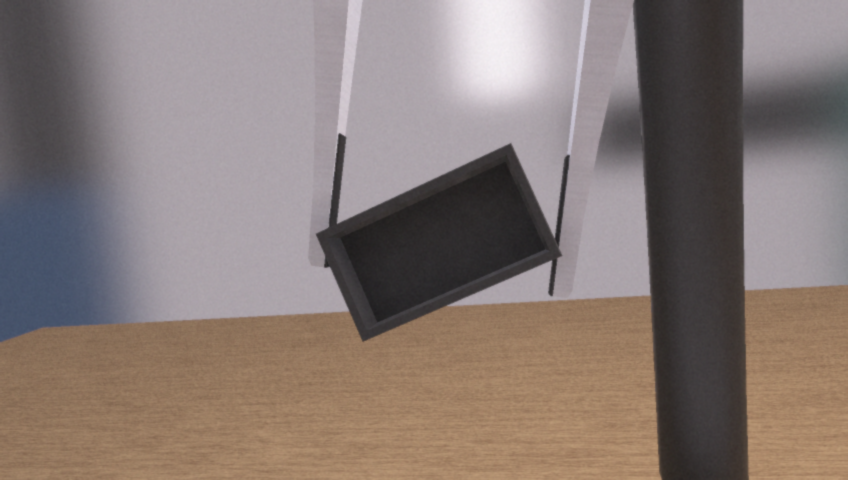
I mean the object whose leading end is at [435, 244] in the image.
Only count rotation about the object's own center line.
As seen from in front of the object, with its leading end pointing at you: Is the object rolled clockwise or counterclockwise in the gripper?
counterclockwise
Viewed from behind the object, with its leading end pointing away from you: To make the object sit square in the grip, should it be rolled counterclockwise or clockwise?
counterclockwise
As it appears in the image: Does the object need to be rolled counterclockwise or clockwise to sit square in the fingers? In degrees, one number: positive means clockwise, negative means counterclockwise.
30.7
